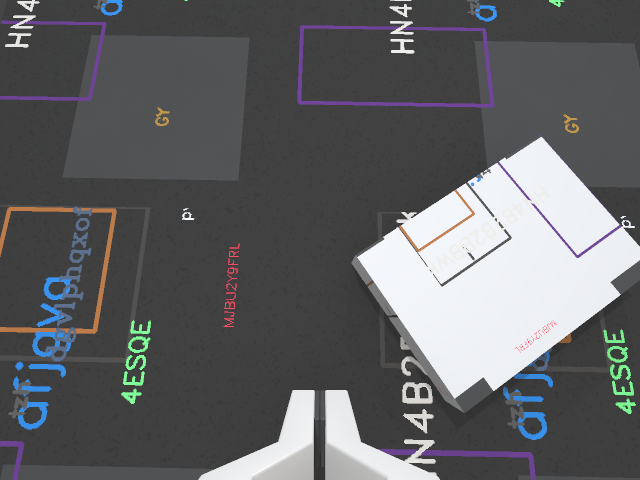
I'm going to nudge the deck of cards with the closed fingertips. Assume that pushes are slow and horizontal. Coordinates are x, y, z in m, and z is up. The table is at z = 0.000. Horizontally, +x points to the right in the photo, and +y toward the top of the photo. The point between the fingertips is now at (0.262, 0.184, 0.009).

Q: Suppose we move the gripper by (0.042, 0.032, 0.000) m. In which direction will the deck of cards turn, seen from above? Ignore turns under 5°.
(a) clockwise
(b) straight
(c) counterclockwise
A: b

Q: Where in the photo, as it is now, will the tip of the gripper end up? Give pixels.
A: (432, 317)

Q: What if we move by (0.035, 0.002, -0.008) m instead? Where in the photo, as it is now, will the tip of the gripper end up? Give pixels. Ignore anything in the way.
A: (413, 400)
